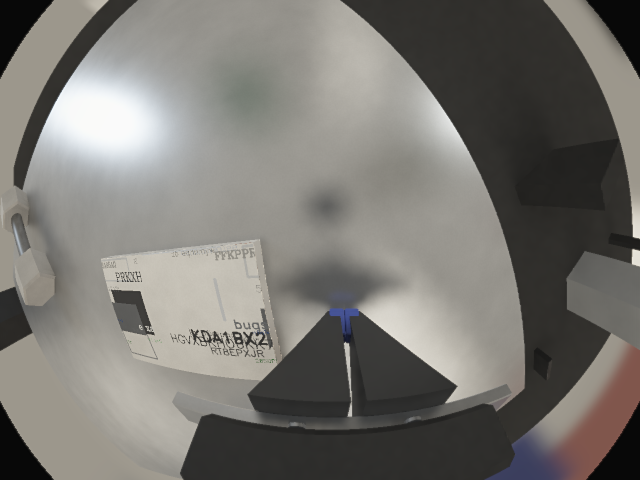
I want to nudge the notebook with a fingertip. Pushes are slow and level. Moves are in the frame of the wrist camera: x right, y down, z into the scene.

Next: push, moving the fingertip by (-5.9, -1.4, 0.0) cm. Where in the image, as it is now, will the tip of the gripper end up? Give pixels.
(233, 285)

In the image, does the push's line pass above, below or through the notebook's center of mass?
Above it

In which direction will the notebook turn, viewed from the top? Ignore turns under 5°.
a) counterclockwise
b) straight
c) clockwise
a

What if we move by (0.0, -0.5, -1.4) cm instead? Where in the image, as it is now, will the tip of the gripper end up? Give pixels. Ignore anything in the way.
(346, 313)

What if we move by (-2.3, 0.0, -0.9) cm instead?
(298, 319)
